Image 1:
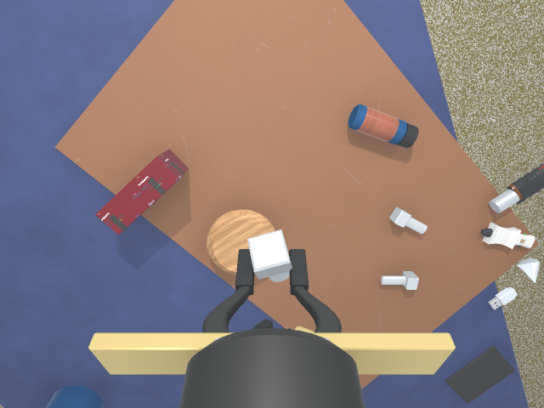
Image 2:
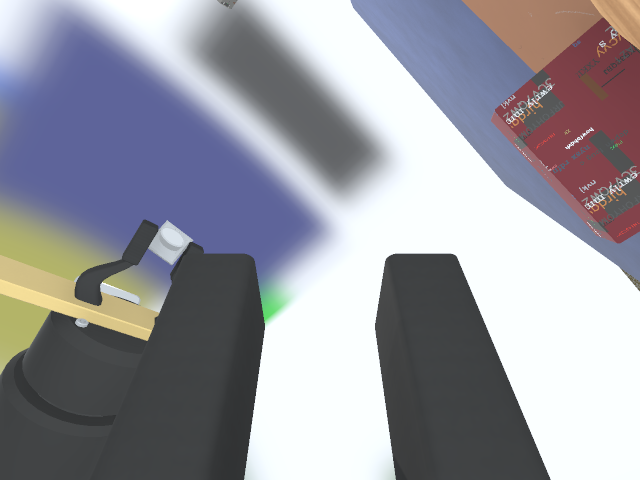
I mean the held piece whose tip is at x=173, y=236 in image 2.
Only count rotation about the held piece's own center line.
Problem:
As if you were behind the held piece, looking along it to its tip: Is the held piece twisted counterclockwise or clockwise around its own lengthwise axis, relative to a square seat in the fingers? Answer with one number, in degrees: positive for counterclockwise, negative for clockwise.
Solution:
13
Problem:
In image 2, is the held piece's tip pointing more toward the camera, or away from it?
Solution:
toward
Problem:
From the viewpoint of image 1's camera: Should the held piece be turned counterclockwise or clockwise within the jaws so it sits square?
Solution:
clockwise
